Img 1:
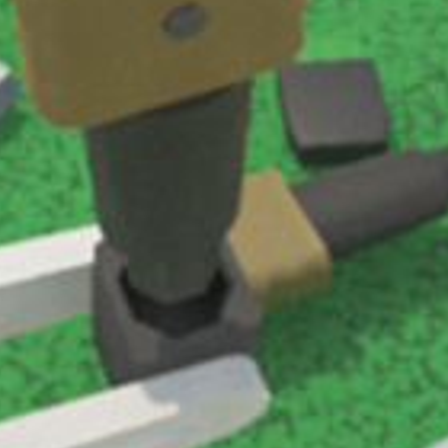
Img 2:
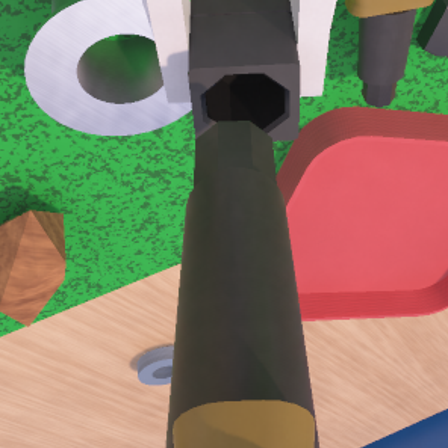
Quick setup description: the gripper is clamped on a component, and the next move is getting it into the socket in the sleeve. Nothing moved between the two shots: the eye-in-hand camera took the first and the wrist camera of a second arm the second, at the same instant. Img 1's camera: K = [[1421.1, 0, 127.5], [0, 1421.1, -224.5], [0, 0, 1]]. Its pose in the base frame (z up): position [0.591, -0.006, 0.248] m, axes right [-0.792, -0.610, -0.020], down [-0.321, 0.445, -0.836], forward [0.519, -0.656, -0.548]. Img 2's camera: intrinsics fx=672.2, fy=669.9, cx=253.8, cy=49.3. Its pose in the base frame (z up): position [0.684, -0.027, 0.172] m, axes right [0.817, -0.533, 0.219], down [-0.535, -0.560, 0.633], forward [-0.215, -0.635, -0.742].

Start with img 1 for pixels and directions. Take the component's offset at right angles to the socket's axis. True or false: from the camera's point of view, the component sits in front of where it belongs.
True
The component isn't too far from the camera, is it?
No, it isn't.
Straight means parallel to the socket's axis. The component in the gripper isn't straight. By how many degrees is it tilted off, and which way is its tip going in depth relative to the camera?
1.9°, tip away from the camera
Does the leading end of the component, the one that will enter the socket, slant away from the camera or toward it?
away
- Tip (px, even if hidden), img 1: (170, 258)
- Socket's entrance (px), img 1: (176, 281)
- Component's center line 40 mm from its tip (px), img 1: (164, 60)
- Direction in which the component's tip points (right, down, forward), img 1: [0.04, 0.72, 0.70]
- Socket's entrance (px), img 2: (245, 106)
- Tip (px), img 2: (233, 147)
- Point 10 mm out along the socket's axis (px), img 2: (248, 155)
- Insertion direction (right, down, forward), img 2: [-0.05, -0.64, 0.77]
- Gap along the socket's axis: 10.2 mm
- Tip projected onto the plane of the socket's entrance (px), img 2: (232, 97)
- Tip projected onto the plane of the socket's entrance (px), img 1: (166, 301)
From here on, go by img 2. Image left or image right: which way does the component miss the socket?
Image left
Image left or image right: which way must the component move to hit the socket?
Image right
